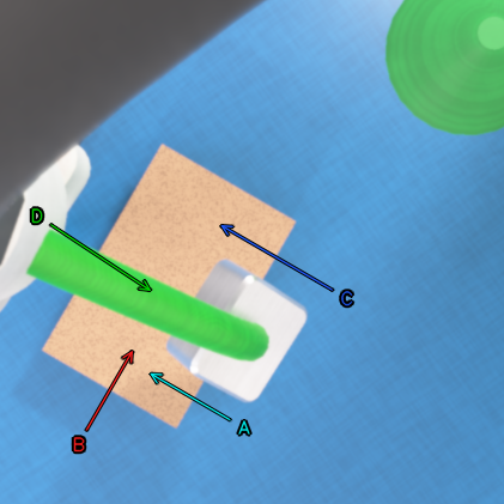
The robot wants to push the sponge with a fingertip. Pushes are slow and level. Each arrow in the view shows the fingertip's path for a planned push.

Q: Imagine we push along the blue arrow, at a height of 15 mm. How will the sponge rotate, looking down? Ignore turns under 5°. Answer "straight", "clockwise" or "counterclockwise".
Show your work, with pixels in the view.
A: The push goes from (332, 289) to (221, 225).
In the view, it goes mostly left.
The center of mass is at (170, 284).
The push's line passes above the center of mass.
Pushing left, above the center of mass, turns it counterclockwise.
Answer: counterclockwise
